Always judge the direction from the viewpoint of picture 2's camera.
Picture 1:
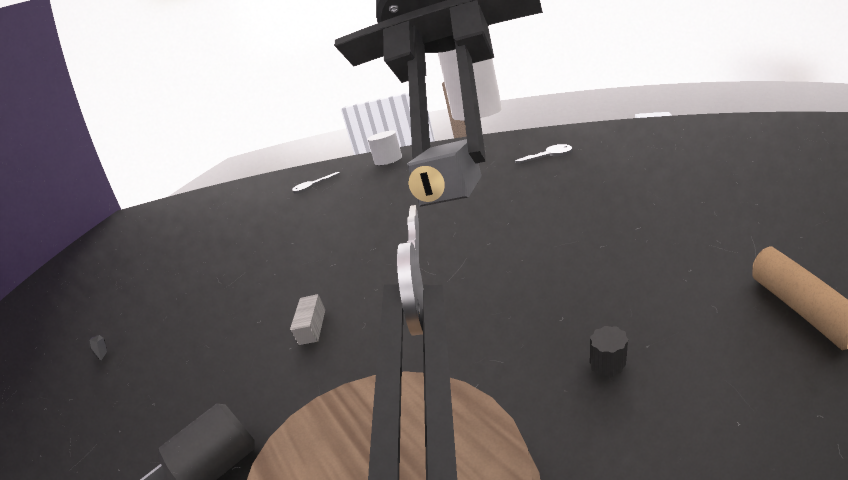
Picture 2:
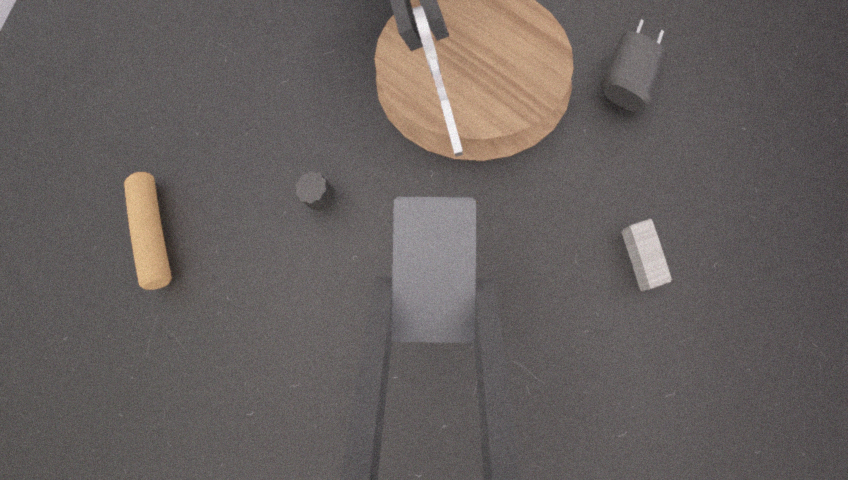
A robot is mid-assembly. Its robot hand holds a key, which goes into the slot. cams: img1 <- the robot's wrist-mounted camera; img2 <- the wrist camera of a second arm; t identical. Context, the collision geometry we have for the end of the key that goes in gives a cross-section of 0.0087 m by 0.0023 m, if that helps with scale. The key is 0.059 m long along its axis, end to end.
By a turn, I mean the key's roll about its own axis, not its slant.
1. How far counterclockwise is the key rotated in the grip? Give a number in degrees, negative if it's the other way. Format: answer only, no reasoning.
-11

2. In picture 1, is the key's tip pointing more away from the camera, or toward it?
Away
